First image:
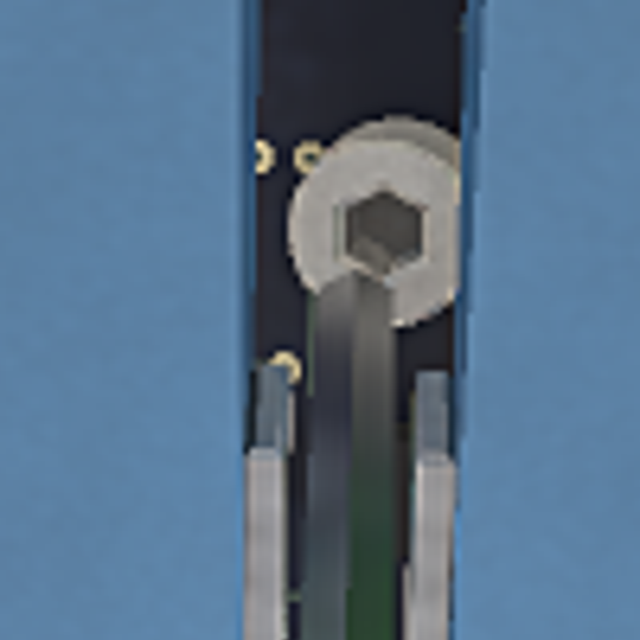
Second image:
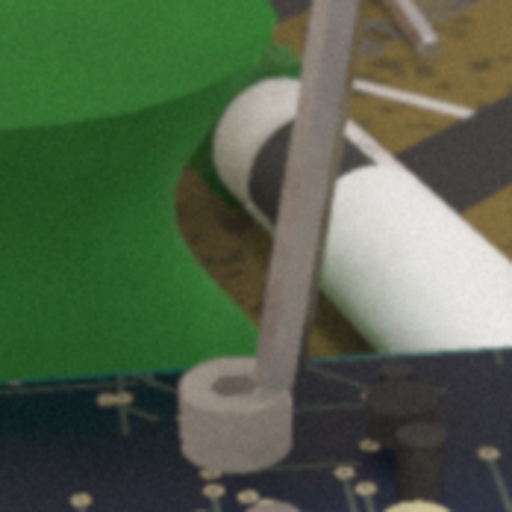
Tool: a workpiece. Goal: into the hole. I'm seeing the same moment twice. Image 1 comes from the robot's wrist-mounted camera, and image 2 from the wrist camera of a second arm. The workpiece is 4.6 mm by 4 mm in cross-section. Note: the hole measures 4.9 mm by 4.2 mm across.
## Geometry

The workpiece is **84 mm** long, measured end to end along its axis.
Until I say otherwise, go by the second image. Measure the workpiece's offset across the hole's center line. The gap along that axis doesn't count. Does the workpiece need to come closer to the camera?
No.

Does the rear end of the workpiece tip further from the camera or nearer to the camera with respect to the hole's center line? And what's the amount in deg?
Further, 9 degrees

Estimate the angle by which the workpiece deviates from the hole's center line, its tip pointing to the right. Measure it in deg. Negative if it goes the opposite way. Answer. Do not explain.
-10

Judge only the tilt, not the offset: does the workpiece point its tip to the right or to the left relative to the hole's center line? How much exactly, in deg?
Left, 10 degrees

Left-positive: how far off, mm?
-4 mm

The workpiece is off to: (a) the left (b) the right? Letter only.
b
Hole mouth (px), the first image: [382, 234]
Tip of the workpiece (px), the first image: [354, 306]
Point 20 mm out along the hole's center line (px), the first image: [317, 322]
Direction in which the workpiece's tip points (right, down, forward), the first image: [0.04, -0.61, 0.79]
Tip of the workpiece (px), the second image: [277, 381]
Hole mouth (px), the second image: [234, 381]
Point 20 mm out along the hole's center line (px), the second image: [228, 178]
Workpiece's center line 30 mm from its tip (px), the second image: [332, 50]
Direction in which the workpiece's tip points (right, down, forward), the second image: [-0.13, 0.91, 0.39]
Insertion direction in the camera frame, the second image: [0.05, 0.84, 0.54]
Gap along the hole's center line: 1 mm
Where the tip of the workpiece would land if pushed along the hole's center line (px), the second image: [277, 386]
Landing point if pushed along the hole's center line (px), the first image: [356, 303]

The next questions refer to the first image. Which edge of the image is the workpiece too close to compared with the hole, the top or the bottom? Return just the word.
bottom
